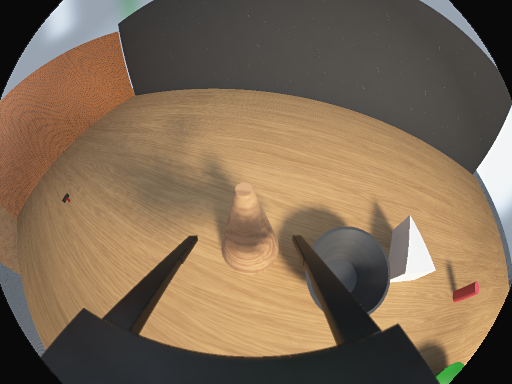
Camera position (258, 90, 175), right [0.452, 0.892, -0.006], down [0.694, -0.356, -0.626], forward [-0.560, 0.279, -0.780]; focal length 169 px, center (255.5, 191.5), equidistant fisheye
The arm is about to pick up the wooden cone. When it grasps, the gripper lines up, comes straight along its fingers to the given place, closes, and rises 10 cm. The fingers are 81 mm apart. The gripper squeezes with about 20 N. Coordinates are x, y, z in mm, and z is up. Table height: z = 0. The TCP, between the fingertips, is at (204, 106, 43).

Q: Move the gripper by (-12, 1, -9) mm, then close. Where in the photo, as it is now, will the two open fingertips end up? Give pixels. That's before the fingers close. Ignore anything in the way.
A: (198, 231) and (284, 231)

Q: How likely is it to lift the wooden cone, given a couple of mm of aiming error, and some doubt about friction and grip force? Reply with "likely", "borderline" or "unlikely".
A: likely
